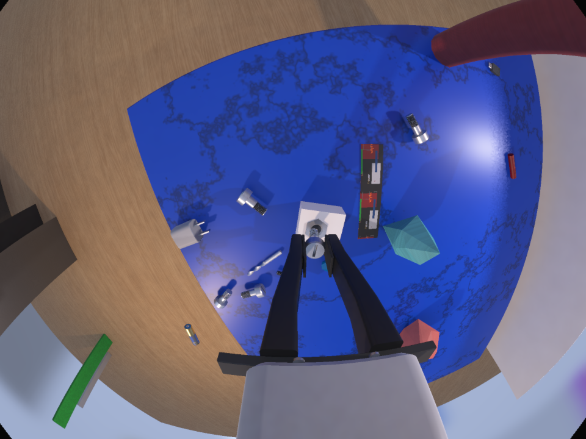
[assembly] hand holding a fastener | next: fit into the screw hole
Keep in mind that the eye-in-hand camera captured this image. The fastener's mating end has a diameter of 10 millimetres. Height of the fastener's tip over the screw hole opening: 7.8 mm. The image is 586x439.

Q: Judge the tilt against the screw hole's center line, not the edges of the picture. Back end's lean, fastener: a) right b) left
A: b

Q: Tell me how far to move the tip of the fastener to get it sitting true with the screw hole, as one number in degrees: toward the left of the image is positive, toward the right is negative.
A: 3°

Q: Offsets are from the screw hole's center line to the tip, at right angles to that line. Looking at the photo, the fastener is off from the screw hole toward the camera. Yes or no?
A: Yes

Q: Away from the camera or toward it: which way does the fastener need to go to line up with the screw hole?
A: away

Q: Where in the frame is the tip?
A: x=313, y=232

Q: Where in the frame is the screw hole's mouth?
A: x=316, y=230

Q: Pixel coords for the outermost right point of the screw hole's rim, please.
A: x=321, y=229

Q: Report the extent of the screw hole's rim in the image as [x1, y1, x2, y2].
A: [311, 225, 321, 234]

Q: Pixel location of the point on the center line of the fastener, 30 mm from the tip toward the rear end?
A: x=314, y=249

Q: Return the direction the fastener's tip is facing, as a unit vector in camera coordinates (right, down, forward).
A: [0.06, -0.44, 0.90]

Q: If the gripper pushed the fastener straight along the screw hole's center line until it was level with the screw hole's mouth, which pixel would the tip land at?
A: x=313, y=229
